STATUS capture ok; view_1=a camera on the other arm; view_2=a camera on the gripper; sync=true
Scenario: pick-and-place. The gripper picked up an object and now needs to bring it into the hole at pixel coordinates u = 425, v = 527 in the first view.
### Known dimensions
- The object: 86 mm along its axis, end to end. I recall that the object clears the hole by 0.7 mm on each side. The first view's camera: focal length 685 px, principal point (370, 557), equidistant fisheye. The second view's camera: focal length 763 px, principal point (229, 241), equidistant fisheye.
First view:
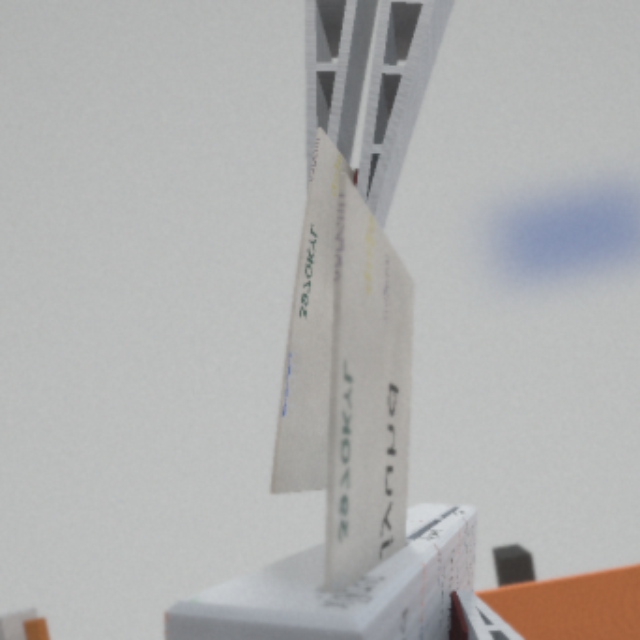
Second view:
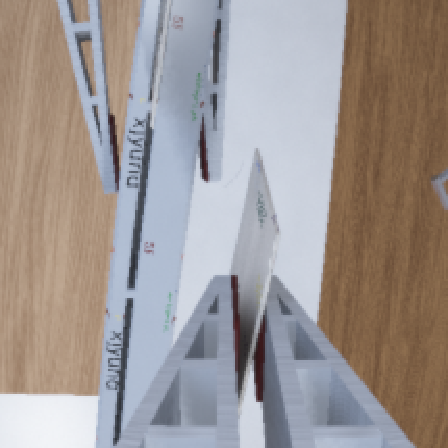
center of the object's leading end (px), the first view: (313, 490)
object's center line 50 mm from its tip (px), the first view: (336, 298)
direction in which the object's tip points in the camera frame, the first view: [-0.12, 0.98, 0.16]
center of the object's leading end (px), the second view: (238, 236)
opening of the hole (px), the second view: (140, 203)
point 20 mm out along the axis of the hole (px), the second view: (139, 222)
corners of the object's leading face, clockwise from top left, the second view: (254, 151), (257, 152), (224, 315), (221, 314)
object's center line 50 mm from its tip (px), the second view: (243, 298)
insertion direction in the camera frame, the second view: [-0.09, -0.30, 0.95]
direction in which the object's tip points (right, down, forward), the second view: [-0.01, -0.30, 0.95]
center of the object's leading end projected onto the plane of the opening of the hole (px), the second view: (236, 228)
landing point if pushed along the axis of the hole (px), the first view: (312, 519)

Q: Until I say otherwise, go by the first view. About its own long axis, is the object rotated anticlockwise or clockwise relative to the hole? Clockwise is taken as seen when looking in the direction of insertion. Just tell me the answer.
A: clockwise

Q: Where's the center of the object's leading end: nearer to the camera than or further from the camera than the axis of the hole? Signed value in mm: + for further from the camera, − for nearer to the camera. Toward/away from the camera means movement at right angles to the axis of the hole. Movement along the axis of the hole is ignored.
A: 10.9

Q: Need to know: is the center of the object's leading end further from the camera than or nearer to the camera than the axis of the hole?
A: further

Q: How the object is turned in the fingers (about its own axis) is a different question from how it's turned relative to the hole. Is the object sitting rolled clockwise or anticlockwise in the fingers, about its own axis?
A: clockwise

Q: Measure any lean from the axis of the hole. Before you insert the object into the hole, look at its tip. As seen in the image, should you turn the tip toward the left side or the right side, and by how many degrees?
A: The right side, 5 degrees

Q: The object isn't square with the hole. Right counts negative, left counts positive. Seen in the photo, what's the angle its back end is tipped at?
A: -5°

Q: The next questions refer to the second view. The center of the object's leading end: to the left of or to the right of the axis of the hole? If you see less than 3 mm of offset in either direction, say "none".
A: right
